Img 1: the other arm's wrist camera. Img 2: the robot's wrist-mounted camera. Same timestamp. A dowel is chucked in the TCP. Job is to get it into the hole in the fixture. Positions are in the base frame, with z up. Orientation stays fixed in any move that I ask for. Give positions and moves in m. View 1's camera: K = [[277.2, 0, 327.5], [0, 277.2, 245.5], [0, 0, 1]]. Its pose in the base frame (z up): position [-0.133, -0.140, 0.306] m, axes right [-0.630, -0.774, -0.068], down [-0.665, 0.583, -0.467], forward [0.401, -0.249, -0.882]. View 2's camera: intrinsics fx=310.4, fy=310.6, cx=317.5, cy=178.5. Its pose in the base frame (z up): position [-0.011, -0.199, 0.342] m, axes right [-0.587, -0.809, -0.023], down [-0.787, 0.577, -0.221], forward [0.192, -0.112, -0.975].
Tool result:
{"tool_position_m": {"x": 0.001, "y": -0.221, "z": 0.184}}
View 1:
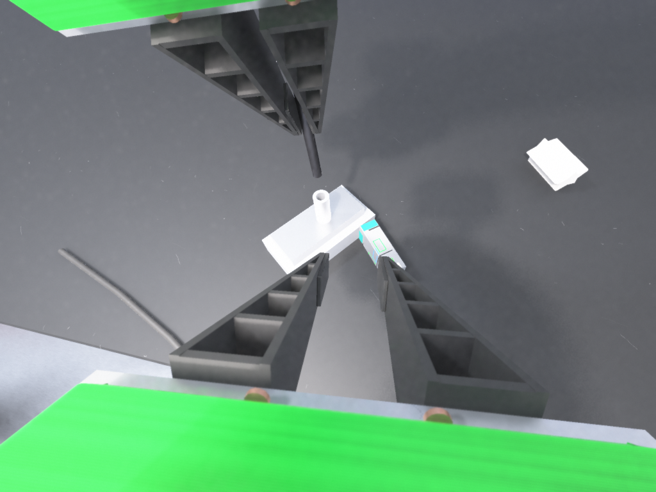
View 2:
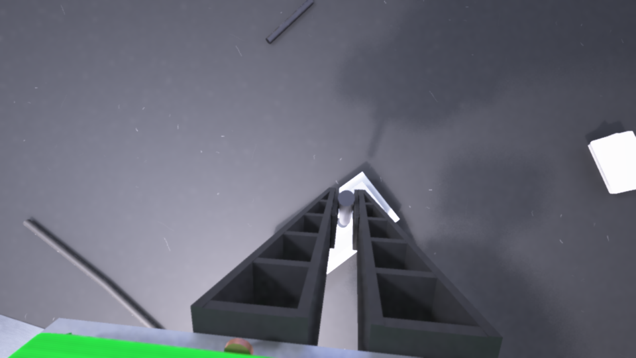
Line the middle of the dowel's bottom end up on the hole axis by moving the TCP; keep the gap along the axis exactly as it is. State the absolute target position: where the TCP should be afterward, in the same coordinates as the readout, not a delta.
{"x": 0.002, "y": -0.222, "z": 0.184}
